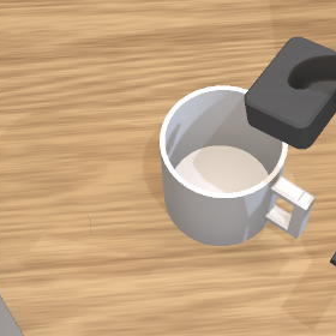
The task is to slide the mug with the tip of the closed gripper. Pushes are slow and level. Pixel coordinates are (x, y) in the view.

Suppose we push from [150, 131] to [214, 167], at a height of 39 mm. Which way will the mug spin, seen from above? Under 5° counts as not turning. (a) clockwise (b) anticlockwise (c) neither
c
